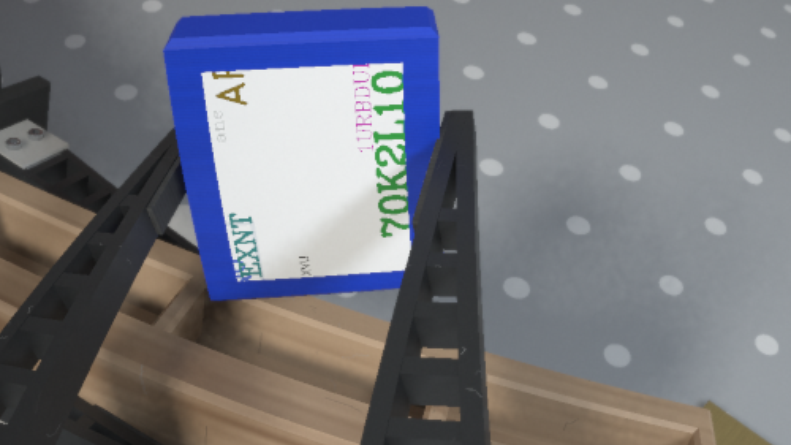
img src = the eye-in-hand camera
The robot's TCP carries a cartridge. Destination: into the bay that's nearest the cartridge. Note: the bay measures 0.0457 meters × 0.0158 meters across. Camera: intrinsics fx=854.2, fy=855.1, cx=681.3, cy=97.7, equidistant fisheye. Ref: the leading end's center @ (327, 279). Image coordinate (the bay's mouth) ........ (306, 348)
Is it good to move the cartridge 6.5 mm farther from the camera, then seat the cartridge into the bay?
No. That move goes the wrong way. Swing the cartridge's rear end 15° right and 6° farther from the camera, pivoting on its leading end. Turn it 17° clockwise, as seen from its rear end. Shift the cartridge 6.5 mm closer to the camera. Then slide it straight in.
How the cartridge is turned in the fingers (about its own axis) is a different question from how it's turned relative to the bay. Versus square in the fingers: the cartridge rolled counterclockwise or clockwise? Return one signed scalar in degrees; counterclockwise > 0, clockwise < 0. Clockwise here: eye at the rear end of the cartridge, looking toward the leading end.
17
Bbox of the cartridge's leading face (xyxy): [219, 256, 437, 300]
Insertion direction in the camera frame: [-0.34, 0.90, 0.26]
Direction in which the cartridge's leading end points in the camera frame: [-0.12, 0.89, 0.44]
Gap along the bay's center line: 11.1 mm
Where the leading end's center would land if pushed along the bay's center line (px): (318, 328)
